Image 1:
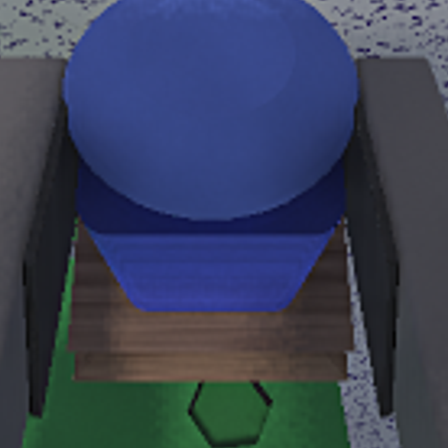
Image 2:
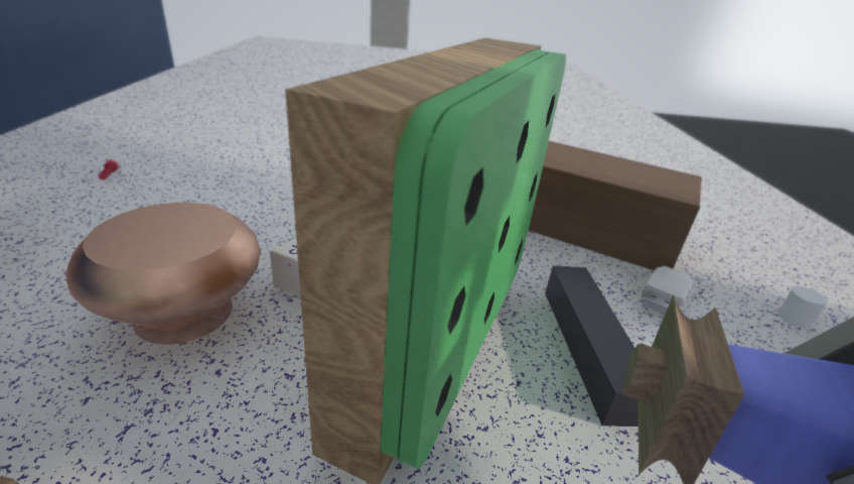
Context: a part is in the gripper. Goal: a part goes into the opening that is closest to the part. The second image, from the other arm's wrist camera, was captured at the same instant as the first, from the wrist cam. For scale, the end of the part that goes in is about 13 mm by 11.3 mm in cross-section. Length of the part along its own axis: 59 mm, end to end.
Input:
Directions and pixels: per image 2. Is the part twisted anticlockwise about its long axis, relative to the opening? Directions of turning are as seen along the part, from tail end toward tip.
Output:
no

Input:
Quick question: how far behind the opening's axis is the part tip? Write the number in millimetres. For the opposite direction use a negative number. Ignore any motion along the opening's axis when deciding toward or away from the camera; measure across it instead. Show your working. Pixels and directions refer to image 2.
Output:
Image 2: tip at (630, 368), opening at (457, 310)
Image 1: tip at (211, 286), opening at (230, 406)
Let g be the gap along the axis, d the offset away from image 2's camera, and s the offset downward in image 2
s ≈ -0.3 mm
In image 2 it looks 43.7 mm out along the axis: 0.98 g + 0.2 d = 43.7
In image 1 it looks -3.2 mm across the axis (right is positive): -0.86 d + 0.51 s = -3.2
Solving: g = 43.9 mm, d = 3.5 mm
=> 3.5

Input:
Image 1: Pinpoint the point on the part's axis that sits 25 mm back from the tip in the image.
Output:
(211, 203)

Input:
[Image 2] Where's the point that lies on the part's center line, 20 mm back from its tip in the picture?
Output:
(723, 400)

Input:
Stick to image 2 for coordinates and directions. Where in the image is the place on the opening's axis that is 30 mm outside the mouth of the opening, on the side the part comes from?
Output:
(572, 349)

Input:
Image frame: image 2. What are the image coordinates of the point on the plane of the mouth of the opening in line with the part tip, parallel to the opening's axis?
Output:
(460, 309)

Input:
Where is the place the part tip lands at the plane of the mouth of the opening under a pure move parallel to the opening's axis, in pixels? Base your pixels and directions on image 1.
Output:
(211, 395)
